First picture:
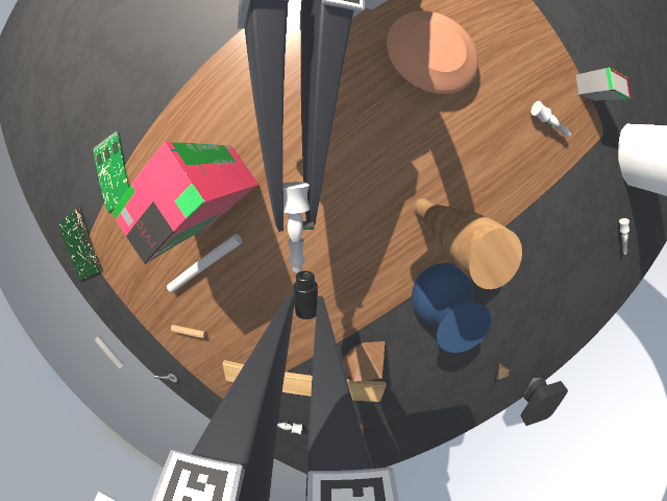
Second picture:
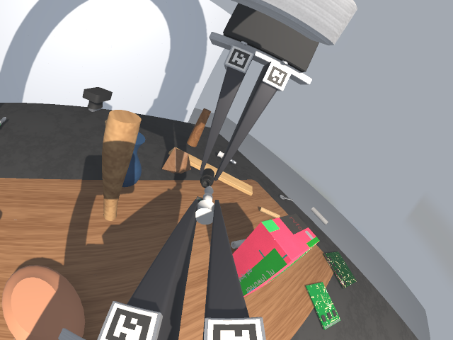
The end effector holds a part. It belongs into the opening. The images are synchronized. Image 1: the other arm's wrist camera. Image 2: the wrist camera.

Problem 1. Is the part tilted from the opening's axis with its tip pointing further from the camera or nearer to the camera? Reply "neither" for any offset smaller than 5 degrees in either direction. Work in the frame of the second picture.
neither

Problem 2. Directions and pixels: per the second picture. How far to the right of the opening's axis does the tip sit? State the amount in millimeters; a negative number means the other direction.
3.5

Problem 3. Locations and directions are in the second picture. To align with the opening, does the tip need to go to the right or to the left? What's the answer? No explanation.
left

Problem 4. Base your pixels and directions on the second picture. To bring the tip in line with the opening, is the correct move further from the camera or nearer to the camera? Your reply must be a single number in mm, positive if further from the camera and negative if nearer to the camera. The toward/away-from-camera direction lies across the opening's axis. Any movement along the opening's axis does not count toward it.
-3.3

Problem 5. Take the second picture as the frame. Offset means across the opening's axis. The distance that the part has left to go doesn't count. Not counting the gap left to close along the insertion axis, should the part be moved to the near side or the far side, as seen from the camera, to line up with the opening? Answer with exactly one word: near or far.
near
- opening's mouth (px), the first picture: (305, 275)
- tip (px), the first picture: (297, 270)
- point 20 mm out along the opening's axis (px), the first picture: (303, 238)
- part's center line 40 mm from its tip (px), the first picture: (294, 192)
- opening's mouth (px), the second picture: (206, 183)
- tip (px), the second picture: (209, 188)
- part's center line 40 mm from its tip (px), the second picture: (205, 213)
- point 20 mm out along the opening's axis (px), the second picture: (204, 194)
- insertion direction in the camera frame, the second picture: [-0.01, -0.36, 0.93]
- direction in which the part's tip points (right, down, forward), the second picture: [-0.01, -0.36, 0.93]
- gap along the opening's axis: 1.4 mm
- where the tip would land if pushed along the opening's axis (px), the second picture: (209, 187)
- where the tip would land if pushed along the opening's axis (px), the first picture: (297, 272)

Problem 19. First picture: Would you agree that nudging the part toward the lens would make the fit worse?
No

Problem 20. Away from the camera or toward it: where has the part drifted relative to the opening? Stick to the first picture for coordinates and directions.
Away from it
